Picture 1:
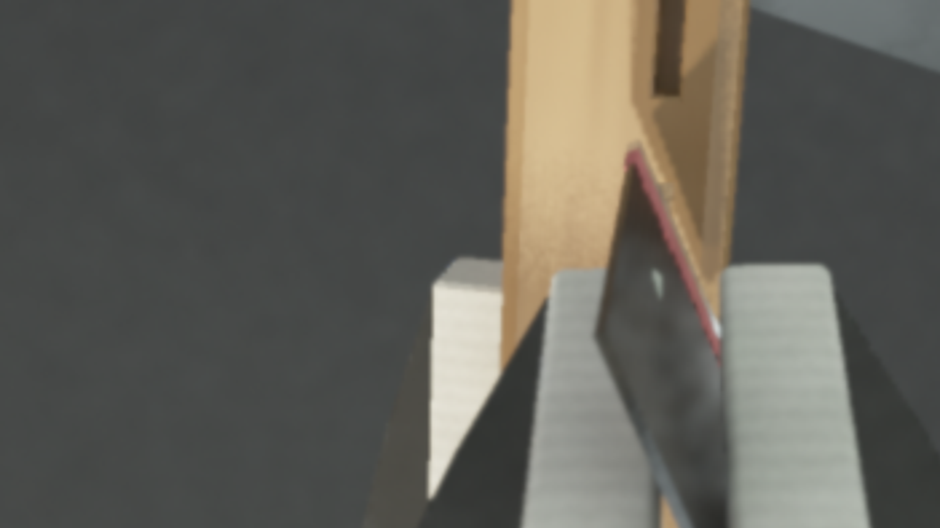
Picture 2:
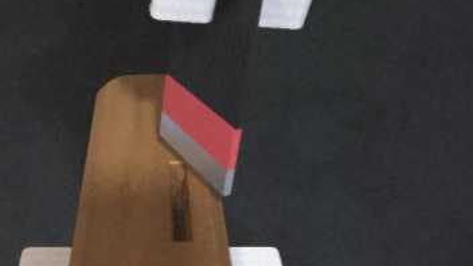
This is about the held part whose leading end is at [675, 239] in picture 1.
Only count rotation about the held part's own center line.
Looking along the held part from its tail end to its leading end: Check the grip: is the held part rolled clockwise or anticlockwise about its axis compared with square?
Anticlockwise
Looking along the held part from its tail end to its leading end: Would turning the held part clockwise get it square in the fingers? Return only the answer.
Yes
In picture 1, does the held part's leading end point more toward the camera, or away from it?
Away
